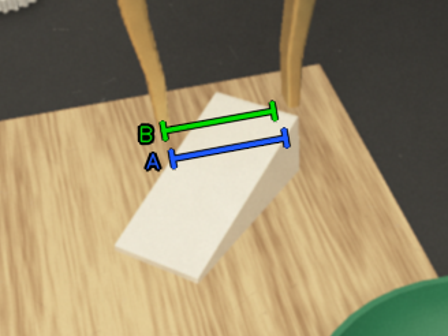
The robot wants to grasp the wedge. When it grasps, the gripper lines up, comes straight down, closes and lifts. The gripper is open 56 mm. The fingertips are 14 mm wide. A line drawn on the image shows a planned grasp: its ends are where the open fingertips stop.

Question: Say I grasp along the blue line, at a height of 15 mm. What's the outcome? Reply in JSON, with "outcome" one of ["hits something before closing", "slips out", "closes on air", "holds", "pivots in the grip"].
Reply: {"outcome": "hits something before closing"}
